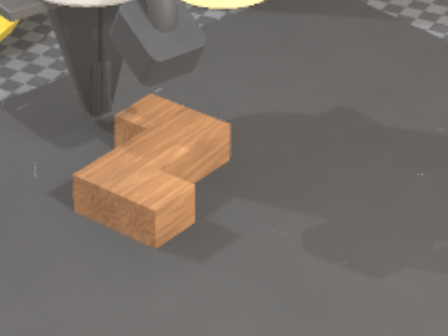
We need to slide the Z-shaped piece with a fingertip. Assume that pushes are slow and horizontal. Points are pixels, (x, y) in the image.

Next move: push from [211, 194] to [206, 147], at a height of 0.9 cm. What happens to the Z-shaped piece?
It slides, and turns counterclockwise by about 15° (seen from above).
